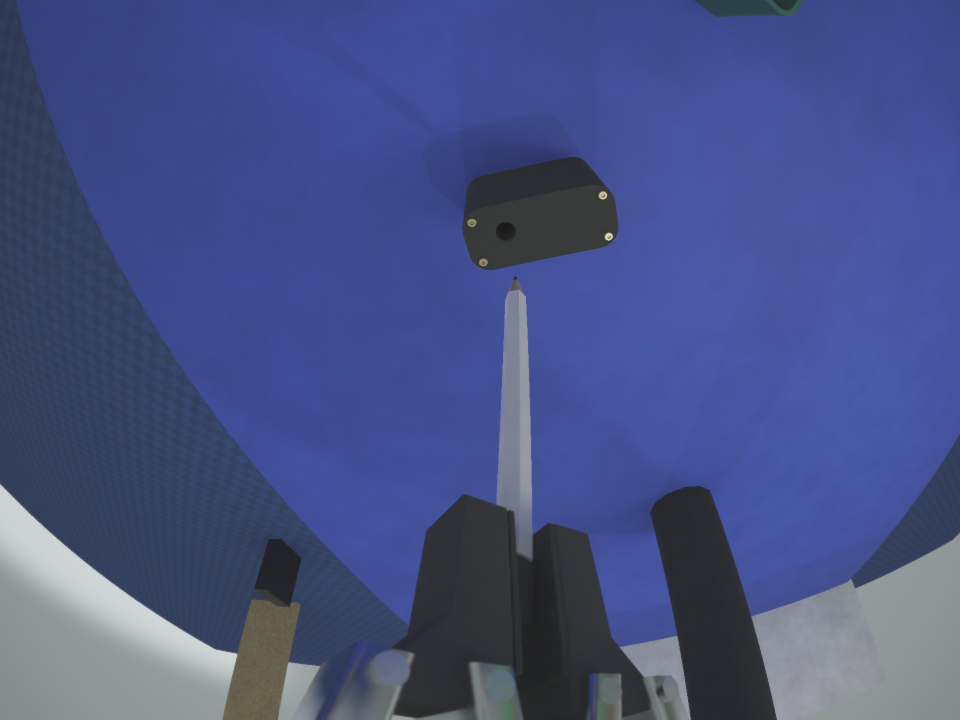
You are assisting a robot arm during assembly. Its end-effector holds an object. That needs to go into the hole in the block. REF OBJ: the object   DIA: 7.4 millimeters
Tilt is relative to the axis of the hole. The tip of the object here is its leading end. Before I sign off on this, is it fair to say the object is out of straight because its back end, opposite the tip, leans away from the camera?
No
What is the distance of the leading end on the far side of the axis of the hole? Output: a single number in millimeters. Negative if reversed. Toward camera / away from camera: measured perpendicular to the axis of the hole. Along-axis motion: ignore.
3
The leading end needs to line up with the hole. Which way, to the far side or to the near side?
Near side
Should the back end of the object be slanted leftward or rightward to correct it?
It should be slanted rightward.
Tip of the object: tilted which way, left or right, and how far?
2.8° to the right
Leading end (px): (515, 276)
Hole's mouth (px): (505, 231)
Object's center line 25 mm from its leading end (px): (515, 309)
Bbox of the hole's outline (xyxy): [495, 222, 515, 240]
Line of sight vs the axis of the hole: 22.3°
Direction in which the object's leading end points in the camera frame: [0.06, -0.59, 0.81]
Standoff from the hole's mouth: 38 mm
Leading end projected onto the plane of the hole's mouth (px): (510, 238)
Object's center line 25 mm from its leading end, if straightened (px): (519, 311)
